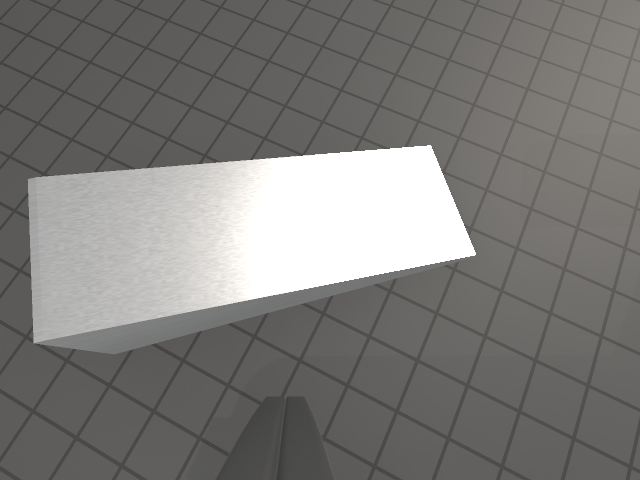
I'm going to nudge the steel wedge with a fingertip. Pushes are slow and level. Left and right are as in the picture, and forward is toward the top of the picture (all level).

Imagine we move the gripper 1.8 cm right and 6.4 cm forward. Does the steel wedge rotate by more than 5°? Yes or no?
Yes
